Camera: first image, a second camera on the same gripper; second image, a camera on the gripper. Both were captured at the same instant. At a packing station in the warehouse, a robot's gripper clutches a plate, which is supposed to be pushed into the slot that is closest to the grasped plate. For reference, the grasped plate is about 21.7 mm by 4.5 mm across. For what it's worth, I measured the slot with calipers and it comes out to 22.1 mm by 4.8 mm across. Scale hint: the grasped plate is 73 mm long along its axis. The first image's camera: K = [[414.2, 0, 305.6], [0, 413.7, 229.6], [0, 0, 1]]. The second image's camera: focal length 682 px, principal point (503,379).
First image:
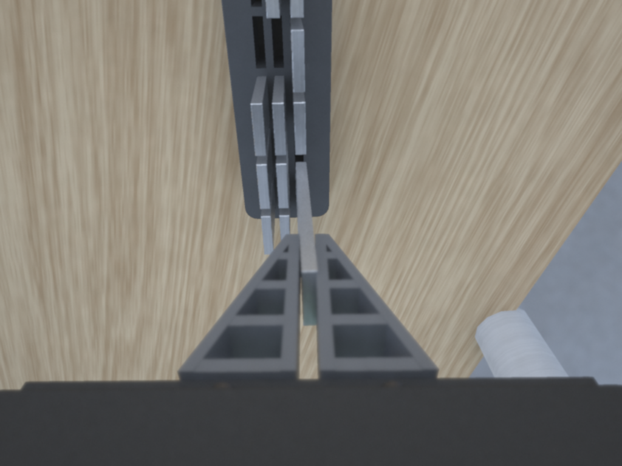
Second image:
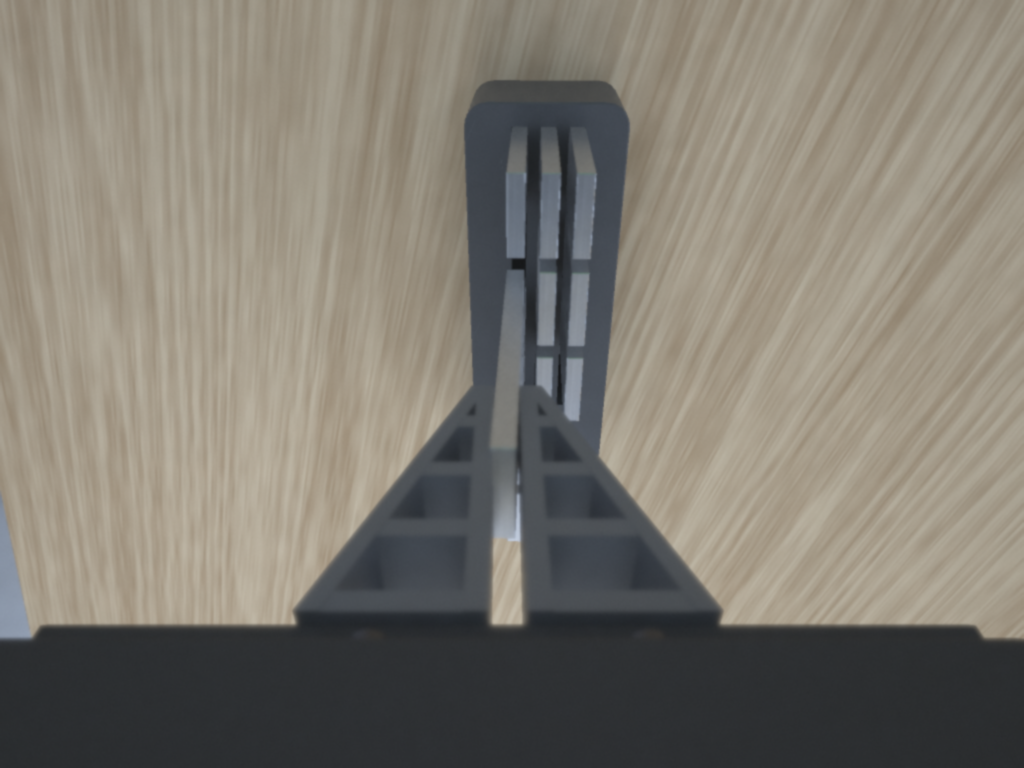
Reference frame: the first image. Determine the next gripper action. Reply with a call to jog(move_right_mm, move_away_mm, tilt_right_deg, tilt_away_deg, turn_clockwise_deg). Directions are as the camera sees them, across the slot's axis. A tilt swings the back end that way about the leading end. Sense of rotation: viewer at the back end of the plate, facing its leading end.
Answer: jog(0.0, 0.0, 0, 0, 0)
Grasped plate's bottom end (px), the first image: (301,184)
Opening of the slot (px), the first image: (299,147)
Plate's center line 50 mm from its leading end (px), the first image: (306,252)
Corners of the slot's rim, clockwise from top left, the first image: (293,127), (303,127), (303,166), (295,167)
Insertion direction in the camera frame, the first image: [-0.04, -0.55, 0.83]
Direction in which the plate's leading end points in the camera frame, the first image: [-0.04, -0.55, 0.83]
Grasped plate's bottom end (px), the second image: (515,307)
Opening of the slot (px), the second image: (518,245)
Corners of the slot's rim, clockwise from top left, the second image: (511,212), (526,212), (525,277), (511,277)
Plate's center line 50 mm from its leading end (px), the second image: (508,417)
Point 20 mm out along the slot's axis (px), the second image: (517,271)
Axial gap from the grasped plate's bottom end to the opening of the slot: 42.4 mm
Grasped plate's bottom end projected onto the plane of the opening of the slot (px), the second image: (519,245)
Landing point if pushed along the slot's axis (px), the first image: (298,147)
